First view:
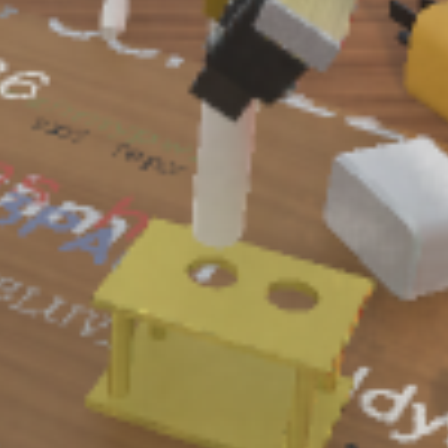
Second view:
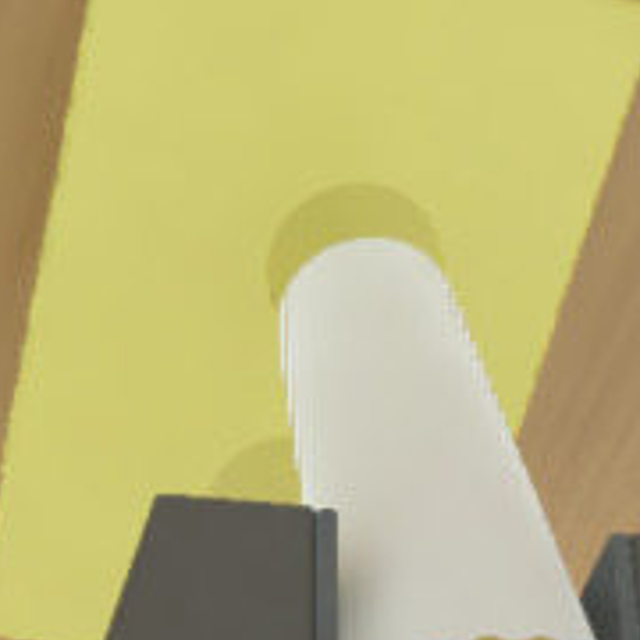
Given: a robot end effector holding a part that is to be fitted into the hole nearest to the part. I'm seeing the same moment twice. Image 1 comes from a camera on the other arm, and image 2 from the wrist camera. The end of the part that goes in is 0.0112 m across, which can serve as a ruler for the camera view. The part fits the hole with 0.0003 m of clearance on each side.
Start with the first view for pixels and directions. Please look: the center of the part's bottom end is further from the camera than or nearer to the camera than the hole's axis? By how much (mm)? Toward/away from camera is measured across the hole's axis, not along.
0.2 mm nearer

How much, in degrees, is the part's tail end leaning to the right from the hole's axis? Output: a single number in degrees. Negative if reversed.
0

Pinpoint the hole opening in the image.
(213, 272)

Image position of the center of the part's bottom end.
(216, 234)

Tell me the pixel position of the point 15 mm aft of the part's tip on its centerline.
(222, 175)

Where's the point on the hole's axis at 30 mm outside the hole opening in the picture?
(225, 154)

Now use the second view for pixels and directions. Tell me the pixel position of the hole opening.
(354, 269)

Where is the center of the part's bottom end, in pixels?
(365, 319)

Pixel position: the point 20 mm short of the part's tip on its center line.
(400, 449)

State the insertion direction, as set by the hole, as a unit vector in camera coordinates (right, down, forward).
[0.04, -0.51, 0.86]

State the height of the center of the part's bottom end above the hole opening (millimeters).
10.1

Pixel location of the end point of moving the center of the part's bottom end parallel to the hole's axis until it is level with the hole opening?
(350, 267)

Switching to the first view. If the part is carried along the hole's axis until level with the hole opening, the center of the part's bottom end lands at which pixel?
(212, 272)

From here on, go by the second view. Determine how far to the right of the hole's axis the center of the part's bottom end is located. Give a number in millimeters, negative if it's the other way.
-0.2
